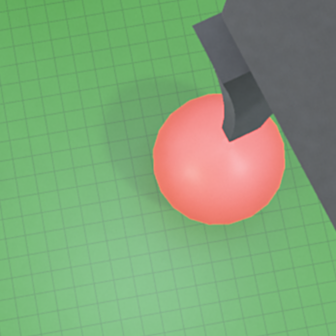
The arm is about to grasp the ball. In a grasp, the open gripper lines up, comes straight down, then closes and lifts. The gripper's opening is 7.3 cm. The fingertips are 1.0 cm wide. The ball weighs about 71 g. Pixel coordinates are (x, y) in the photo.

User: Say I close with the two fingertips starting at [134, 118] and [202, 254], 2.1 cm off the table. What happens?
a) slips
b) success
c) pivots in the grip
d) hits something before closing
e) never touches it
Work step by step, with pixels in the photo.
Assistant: Way in: clear.
The fingers overlap it by 3.2 cm from their tips.
They meet a corner or a slope.
That's too steep for friction to hold.
Answer: a
